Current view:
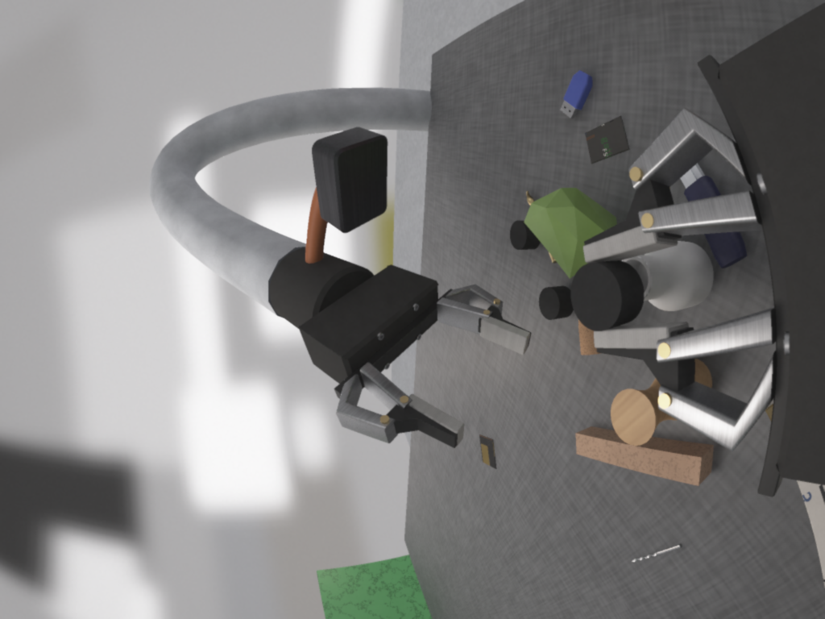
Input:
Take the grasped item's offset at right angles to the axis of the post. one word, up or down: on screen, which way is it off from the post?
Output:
down
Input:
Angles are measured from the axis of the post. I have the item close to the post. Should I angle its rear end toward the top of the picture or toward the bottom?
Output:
Top
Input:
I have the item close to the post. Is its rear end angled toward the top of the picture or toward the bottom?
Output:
Bottom
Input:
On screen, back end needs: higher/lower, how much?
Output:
Higher, 2.5°
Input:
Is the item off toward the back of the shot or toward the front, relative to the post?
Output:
Toward the front
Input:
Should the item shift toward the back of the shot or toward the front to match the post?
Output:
Toward the back
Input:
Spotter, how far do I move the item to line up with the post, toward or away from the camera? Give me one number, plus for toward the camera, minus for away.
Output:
-1.4 mm
